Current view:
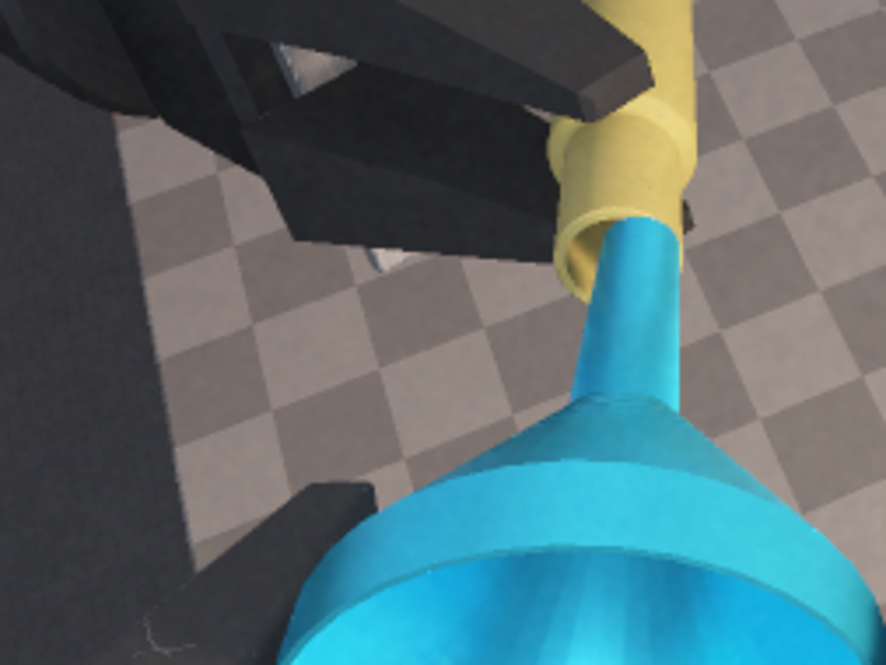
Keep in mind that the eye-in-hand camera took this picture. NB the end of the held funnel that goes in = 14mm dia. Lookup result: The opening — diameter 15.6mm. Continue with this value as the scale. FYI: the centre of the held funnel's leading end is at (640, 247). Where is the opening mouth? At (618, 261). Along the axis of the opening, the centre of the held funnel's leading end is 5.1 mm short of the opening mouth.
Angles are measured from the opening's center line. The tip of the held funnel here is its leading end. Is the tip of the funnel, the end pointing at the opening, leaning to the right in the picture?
Yes
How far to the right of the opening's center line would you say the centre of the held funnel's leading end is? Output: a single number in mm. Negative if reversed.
3
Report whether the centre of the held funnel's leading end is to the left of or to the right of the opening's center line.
right
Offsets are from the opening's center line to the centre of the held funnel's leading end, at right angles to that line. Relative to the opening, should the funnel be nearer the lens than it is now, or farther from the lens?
Farther
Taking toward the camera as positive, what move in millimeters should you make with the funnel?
-6 mm
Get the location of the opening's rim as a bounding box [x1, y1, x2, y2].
[566, 219, 670, 302]
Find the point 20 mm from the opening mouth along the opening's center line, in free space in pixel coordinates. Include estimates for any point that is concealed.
(615, 346)
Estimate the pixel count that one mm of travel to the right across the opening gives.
6.8
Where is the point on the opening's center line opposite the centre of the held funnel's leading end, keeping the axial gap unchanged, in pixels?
(617, 281)
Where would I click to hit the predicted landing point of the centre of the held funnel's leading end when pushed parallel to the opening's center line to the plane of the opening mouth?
(641, 227)
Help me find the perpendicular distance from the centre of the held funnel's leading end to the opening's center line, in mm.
7 mm
